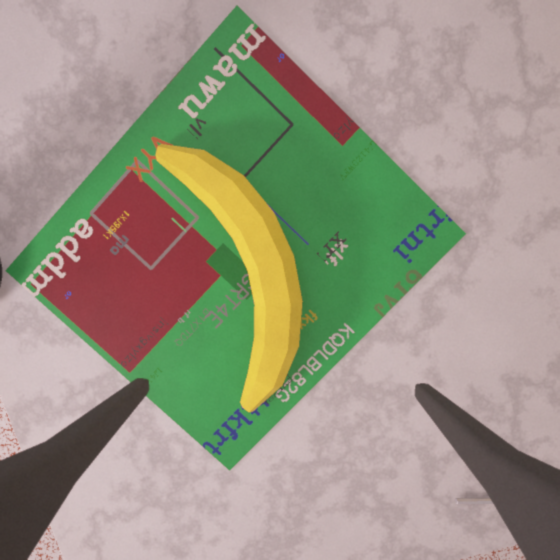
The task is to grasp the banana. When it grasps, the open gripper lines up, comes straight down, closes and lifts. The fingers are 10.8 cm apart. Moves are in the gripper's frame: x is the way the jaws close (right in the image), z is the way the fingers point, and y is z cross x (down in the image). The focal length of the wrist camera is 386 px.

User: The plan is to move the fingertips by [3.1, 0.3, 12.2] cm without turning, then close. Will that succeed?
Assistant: Yes.
